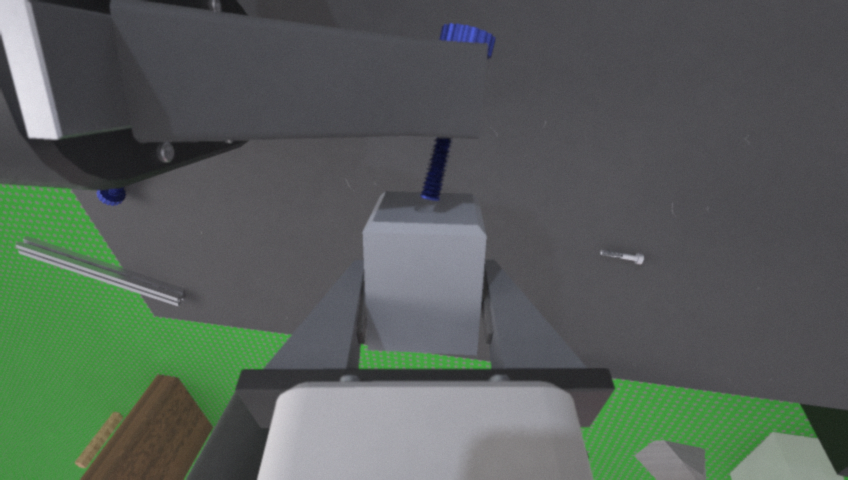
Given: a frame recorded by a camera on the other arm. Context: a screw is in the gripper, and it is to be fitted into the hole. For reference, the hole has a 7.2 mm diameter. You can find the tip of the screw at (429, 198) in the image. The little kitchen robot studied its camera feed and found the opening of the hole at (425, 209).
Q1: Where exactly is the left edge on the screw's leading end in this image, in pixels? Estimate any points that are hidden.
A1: (419, 196)
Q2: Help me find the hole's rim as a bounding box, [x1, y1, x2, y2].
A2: [414, 205, 437, 213]
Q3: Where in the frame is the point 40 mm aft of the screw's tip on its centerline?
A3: (464, 51)
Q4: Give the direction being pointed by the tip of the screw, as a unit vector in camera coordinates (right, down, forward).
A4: [-0.23, 0.94, 0.24]
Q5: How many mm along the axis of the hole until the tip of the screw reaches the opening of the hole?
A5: 5 mm
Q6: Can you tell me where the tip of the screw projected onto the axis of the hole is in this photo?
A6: (426, 192)
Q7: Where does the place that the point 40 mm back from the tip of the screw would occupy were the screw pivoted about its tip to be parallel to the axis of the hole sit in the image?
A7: (433, 44)
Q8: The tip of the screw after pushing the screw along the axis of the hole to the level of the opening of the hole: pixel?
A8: (429, 215)
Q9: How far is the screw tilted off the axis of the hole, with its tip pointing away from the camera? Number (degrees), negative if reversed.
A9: -9.2
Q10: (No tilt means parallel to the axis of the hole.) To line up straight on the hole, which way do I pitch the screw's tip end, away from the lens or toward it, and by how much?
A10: Away from the lens, 9.2°
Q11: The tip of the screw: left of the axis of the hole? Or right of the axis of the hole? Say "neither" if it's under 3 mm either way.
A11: neither
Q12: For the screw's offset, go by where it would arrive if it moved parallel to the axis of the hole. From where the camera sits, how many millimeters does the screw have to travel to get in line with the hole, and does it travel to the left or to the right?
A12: 1 mm, to the left
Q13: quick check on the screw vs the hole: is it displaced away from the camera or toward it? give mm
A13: toward the camera, 5 mm
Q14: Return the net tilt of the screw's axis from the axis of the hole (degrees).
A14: 15.1 degrees
